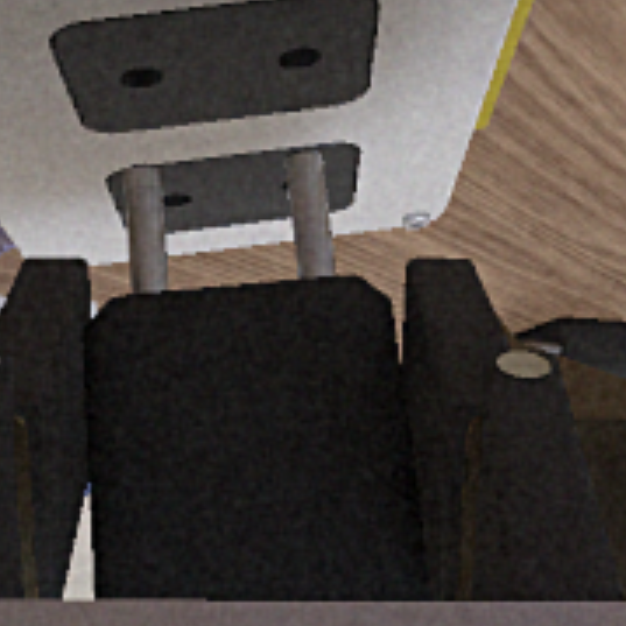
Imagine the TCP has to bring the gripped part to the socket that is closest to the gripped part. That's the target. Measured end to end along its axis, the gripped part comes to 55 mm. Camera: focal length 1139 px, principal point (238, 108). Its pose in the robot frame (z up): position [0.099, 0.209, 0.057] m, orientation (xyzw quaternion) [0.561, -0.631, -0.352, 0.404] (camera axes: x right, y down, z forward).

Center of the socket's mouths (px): (220, 68)
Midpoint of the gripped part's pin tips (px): (222, 161)
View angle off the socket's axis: 62.7°
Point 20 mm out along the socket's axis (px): (239, 225)
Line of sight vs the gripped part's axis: 71.7°
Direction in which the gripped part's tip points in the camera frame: [-0.09, -0.93, 0.36]
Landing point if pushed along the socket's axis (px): (213, 79)
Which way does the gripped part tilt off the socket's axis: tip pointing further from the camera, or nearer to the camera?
Nearer
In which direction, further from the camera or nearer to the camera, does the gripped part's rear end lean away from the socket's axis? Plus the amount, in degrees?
Further, 4.4°
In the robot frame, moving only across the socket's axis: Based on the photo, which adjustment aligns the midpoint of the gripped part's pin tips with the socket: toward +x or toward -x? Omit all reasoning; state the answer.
+x
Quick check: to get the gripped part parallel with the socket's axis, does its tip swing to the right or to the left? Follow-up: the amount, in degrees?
Left, 1.5°
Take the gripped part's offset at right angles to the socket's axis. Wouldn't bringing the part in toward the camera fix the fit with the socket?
Yes
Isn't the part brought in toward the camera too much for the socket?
No
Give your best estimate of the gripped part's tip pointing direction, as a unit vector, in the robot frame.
[0.08, -0.03, -1.00]
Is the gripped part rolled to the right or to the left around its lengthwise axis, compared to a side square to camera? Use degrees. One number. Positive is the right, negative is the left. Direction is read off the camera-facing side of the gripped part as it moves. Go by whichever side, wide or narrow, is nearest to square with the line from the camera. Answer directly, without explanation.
1.1
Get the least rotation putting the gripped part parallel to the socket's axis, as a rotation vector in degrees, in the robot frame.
[2, 4, 0]
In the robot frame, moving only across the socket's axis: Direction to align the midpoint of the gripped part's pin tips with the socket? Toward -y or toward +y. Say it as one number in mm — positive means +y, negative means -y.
-1.1
